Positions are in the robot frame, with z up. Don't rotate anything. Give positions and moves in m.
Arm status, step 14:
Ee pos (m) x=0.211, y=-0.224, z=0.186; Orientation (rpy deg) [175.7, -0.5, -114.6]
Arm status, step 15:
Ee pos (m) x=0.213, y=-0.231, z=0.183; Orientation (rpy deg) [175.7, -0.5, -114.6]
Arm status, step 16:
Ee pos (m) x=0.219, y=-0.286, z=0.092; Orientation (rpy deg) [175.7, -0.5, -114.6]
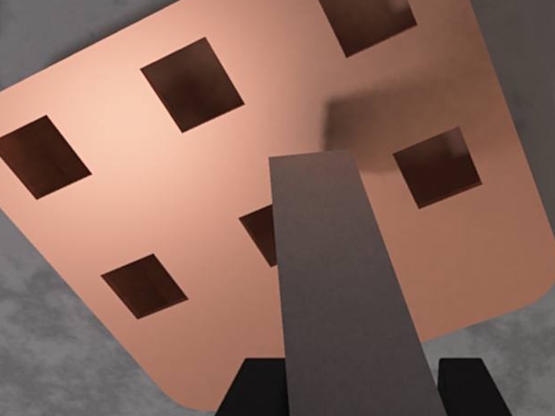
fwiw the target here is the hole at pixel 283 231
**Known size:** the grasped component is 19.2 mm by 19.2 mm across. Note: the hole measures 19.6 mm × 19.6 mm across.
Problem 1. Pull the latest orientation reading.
[175.7, -0.5, -114.6]
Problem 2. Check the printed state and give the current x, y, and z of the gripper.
x=0.219, y=-0.286, z=0.092
